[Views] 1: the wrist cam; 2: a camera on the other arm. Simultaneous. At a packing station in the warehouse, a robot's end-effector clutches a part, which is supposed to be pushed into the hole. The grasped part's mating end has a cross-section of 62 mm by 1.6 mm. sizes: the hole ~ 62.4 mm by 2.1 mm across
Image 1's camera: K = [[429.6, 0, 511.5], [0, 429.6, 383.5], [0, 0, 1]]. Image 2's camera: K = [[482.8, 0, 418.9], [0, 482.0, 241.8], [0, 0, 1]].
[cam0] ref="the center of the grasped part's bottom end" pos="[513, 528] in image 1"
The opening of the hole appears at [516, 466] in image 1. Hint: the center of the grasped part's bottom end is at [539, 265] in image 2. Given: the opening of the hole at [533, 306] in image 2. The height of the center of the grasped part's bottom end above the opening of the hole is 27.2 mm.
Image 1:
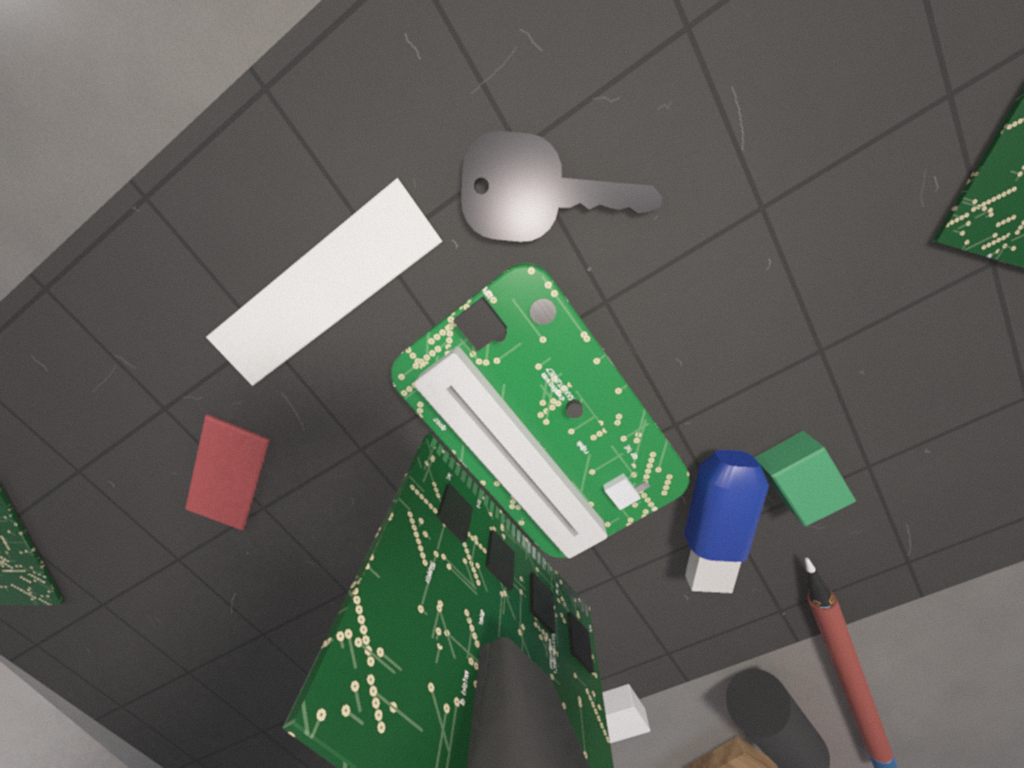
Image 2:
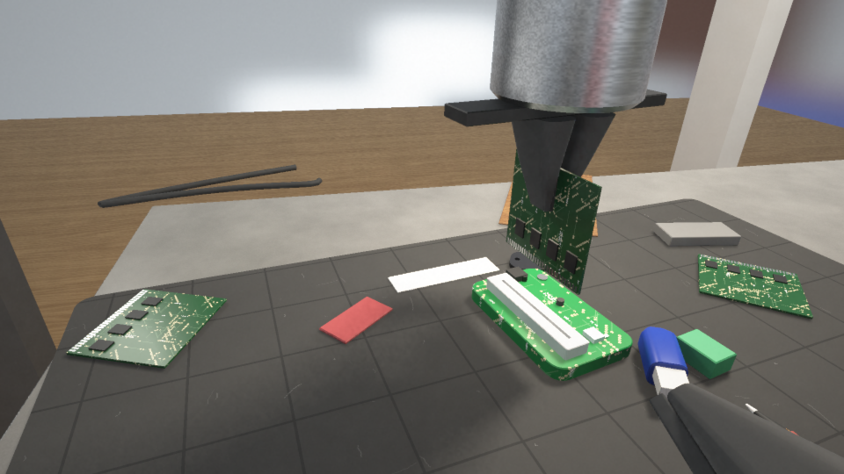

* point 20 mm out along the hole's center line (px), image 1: [514, 509]
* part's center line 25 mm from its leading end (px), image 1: [508, 621]
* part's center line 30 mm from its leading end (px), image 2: [547, 216]
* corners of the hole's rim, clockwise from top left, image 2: [501, 280], [504, 280], [571, 337], [567, 338]
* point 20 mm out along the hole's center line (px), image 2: [537, 277]
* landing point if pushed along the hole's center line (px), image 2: [533, 306]
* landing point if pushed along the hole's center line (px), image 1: [516, 466]
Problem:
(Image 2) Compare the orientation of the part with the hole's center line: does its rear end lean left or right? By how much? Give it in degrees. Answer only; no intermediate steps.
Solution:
0°
